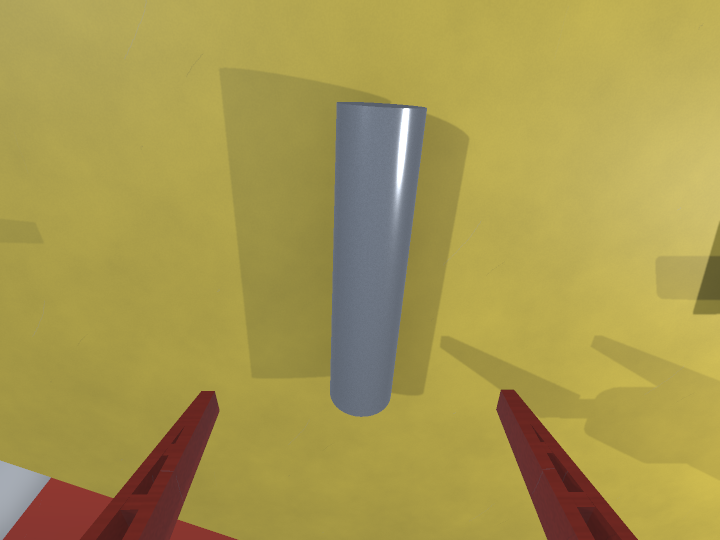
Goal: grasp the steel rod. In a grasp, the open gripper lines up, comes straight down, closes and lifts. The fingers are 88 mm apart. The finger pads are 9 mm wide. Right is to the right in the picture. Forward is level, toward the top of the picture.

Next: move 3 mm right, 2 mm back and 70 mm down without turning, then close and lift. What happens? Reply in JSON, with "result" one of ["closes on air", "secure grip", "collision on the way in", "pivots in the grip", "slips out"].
{"result": "slips out"}

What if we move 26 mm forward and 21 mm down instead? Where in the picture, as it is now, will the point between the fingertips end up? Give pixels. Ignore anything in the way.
(357, 294)

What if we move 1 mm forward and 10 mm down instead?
(358, 375)

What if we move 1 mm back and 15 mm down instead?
(358, 368)

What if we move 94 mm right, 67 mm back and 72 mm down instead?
(521, 387)
